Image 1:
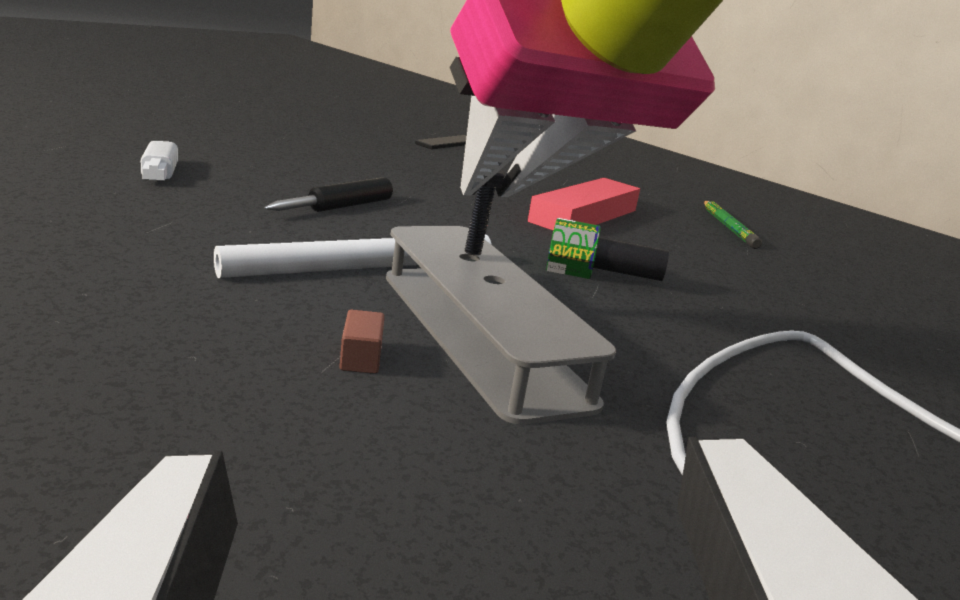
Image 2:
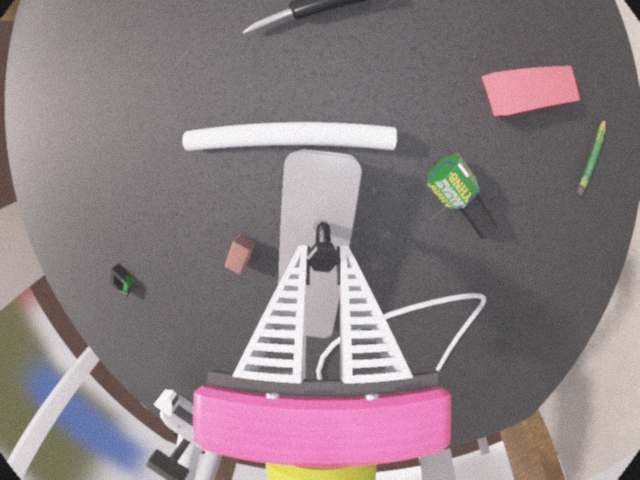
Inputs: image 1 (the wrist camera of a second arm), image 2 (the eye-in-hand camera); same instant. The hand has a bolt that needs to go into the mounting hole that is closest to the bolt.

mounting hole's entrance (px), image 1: (469, 257)
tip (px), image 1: (472, 252)
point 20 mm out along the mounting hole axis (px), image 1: (475, 214)
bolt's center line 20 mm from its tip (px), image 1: (482, 209)
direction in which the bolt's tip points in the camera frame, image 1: [-0.20, 0.91, 0.37]
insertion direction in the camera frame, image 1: [-0.14, 0.91, 0.39]
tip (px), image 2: (323, 227)
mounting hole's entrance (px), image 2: (321, 226)
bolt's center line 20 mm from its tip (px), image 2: (323, 242)
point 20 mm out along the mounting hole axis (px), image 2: (318, 240)
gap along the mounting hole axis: 2.2 mm
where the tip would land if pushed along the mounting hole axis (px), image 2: (323, 226)
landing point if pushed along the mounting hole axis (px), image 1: (472, 257)

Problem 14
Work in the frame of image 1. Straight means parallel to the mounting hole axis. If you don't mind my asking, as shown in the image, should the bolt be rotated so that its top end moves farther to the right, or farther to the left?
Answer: Its top end should move 3° farther to the left.

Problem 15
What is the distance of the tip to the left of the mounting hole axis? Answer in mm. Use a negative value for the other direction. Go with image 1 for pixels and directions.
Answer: -1.1

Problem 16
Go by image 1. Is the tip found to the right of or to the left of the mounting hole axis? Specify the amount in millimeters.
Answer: 1.1 mm right

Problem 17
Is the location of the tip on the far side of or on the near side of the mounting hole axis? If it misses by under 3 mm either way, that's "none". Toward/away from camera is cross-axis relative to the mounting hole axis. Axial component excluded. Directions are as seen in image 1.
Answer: none

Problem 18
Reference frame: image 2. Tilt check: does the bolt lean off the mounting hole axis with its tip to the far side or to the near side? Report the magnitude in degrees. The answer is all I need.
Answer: 0 degrees

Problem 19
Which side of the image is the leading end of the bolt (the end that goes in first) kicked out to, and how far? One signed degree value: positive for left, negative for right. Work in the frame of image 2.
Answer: 4°
